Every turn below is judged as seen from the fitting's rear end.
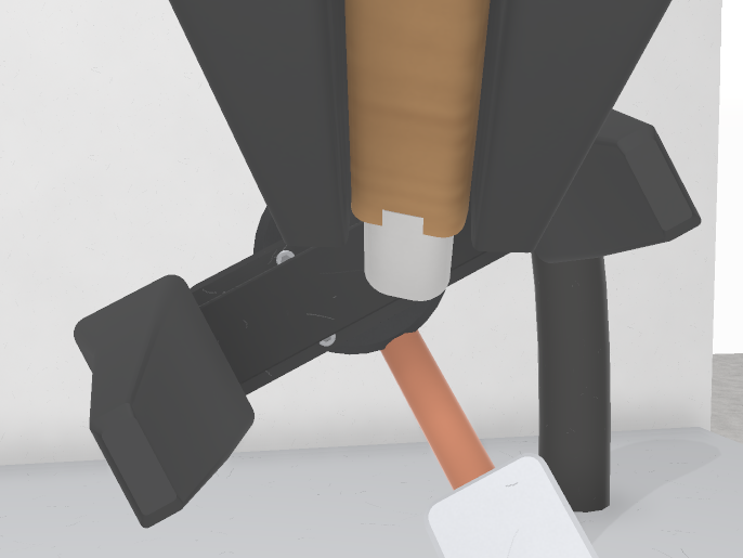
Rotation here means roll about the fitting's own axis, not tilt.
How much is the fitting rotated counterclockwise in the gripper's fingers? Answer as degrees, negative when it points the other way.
-12
